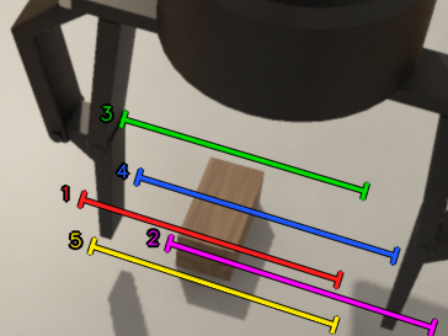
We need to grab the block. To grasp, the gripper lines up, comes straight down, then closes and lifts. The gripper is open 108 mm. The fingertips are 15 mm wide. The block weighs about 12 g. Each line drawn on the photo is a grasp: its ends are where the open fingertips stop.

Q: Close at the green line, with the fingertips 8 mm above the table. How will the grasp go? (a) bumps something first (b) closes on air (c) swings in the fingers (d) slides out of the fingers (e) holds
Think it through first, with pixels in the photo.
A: Open fingertips: [123, 119] and [364, 191]
Way in: clear.
Between the pads: nothing. They close 8 mm to the side of it.
Answer: b
